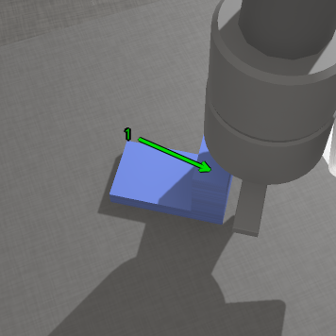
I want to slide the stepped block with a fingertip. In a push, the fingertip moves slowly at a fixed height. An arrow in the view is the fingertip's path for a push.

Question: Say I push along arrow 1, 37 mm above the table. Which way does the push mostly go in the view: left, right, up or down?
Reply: right

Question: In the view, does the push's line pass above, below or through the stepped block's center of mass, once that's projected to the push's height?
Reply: Through it

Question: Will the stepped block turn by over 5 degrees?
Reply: No.
